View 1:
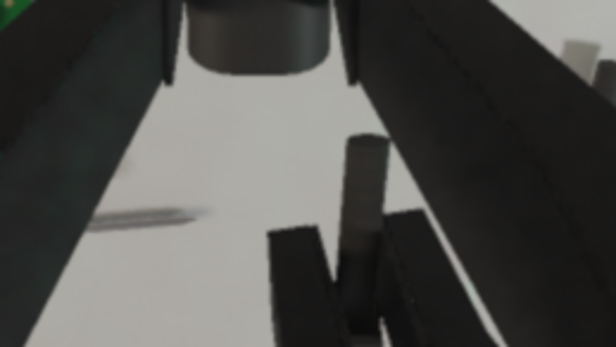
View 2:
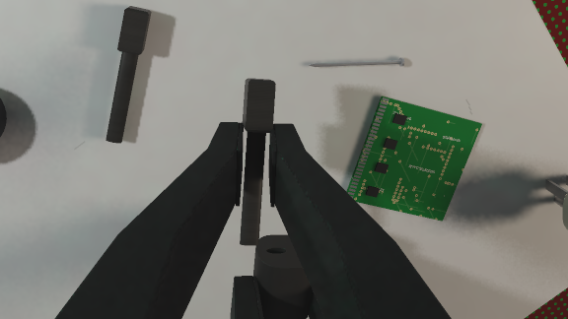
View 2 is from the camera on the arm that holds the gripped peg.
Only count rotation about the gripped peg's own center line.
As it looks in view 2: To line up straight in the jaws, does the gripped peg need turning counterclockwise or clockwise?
Clockwise
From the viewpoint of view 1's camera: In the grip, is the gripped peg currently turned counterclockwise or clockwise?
Clockwise
